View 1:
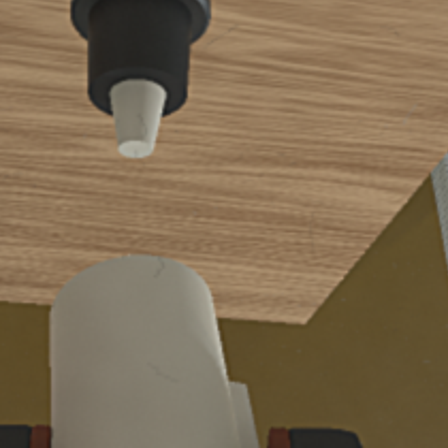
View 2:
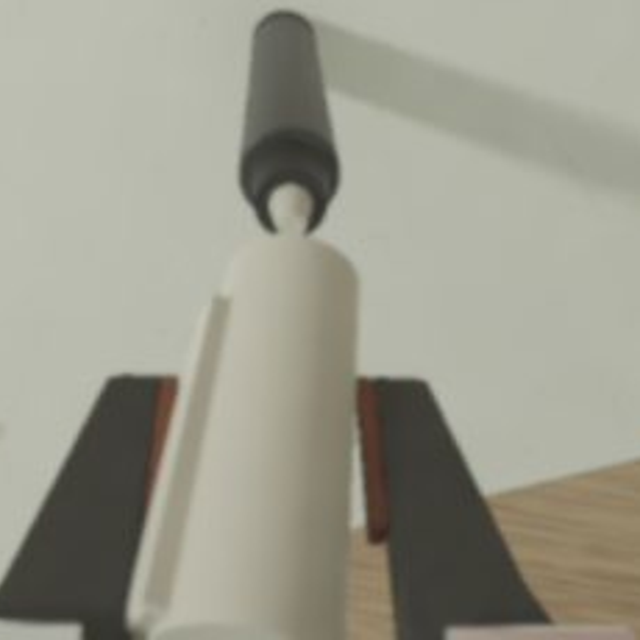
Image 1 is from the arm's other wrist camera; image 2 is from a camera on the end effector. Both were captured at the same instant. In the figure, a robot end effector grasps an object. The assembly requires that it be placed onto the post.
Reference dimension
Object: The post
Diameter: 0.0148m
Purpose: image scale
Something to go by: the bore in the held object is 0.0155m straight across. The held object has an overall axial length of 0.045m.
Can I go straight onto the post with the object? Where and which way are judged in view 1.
Not yet. Tilt the object's rear end 6.3° to the left and 20.1° further from the camera, pivoting on its leading end. Move the object 2.2 mm nearer to the camera. Then push it straight on.
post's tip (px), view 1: (135, 149)
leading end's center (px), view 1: (131, 311)
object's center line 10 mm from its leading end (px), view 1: (139, 387)
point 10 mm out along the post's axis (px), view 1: (133, 223)
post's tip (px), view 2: (291, 227)
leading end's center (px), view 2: (293, 279)
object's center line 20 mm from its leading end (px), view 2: (276, 416)
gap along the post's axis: 19.7 mm
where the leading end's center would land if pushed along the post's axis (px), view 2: (291, 214)
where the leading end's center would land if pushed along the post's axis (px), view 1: (137, 157)
